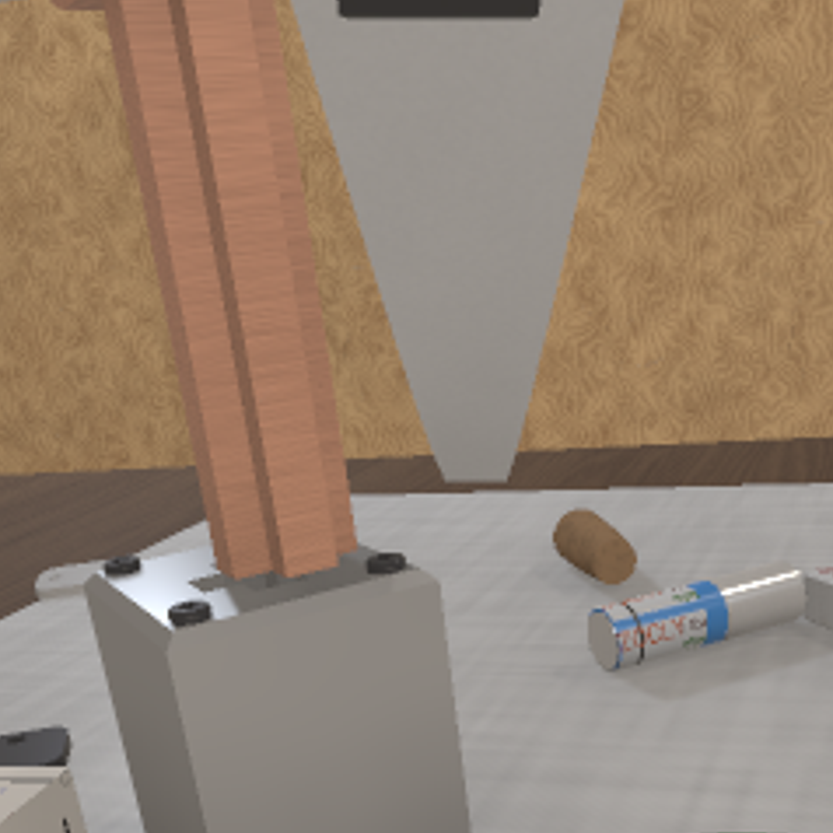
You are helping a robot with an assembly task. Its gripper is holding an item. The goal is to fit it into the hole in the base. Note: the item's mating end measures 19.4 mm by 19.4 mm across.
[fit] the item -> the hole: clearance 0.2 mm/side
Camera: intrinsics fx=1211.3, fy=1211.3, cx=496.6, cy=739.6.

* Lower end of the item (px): (287, 559)
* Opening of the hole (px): (258, 571)
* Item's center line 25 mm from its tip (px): (257, 386)
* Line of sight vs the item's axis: 76 degrees
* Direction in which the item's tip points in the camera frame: [0.10, 0.91, 0.40]
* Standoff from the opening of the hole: 1.5 mm
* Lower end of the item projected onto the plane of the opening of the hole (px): (289, 569)
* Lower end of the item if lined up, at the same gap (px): (256, 562)
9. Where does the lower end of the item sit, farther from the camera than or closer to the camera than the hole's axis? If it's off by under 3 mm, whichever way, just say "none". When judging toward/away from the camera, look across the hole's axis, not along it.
none
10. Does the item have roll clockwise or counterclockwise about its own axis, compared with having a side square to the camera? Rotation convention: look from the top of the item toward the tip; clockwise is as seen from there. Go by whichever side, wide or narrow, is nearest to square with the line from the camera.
Counterclockwise
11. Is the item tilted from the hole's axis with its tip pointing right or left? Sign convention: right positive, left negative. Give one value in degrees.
0
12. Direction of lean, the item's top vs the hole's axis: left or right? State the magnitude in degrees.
0 degrees
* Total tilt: 0 degrees
